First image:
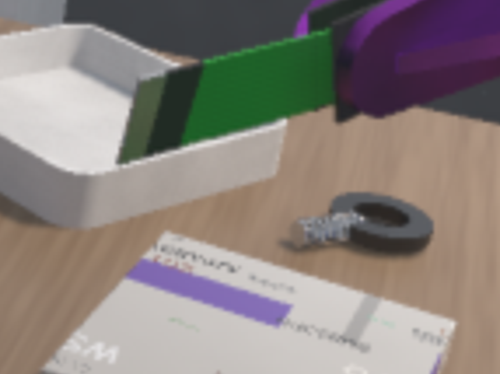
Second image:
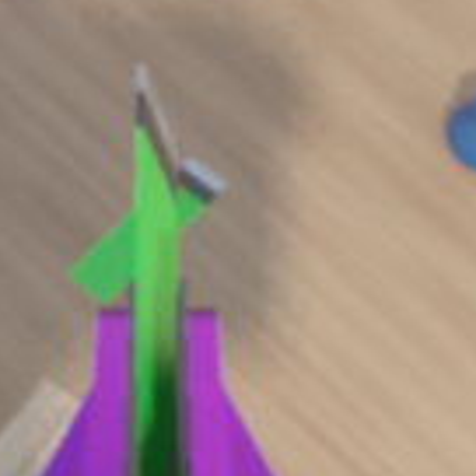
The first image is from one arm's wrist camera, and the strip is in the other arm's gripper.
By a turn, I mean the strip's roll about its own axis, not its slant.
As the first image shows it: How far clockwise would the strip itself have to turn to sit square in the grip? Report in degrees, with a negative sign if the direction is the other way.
-16
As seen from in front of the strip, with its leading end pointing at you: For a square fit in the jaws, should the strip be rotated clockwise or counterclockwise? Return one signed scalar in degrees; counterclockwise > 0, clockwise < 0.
16
